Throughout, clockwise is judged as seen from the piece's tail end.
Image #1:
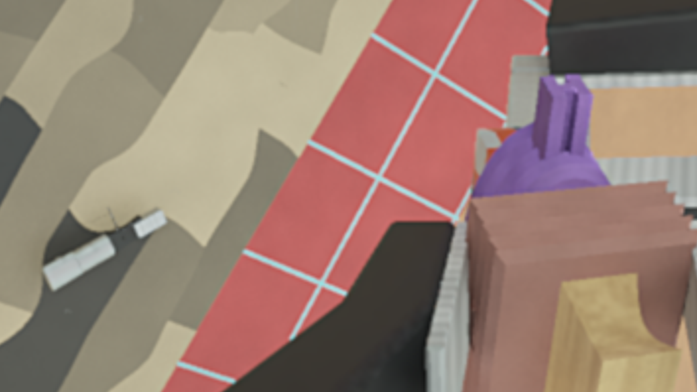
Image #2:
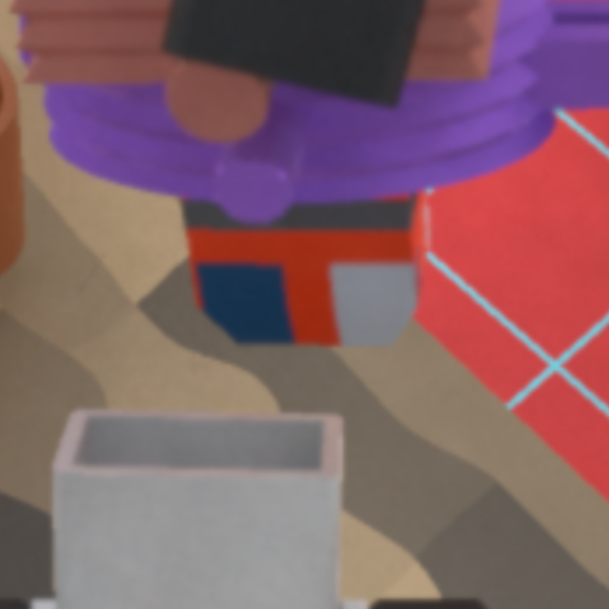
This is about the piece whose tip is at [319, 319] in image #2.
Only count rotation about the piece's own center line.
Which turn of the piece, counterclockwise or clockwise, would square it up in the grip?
Counterclockwise
